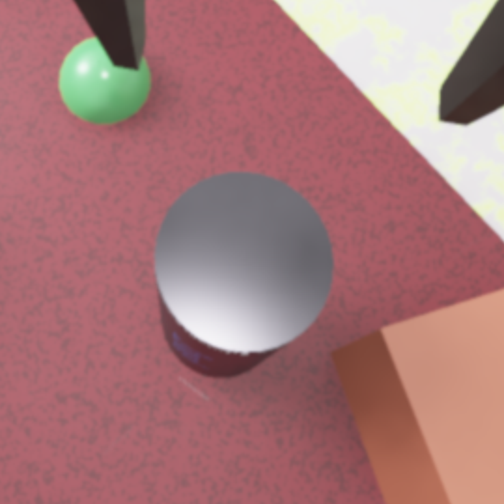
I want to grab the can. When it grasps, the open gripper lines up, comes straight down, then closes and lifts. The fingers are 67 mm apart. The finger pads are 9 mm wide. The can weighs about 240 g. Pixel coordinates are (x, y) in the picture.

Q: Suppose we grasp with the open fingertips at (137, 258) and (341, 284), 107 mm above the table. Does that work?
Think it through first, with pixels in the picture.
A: Way in: clear.
The fingers overlap it by 27 mm from their tips.
Width at the pads: 52 mm
Once gripped, the pads press on it head-on.
Weight: about 240 g
Center of mass: (228, 292), 1 mm horizontally from the middle of where it's gripped
The pads can hold that.
Answer: Yes
